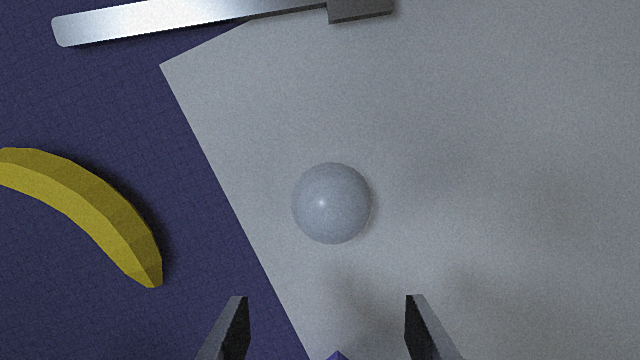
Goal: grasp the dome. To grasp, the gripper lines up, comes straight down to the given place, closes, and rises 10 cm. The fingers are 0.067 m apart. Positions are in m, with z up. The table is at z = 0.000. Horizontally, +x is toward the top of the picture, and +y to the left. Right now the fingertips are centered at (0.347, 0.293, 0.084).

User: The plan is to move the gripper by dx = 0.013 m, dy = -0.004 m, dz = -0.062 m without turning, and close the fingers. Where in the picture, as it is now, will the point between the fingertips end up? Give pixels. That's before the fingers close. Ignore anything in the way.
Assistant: (332, 235)

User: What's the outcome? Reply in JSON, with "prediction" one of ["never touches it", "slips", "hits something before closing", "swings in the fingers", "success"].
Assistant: {"prediction": "slips"}

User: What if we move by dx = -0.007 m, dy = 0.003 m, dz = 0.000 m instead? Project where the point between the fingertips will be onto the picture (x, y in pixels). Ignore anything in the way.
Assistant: (320, 331)

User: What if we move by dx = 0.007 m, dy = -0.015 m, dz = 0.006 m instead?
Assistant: (364, 313)

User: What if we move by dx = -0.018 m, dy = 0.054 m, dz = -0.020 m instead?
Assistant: (219, 323)
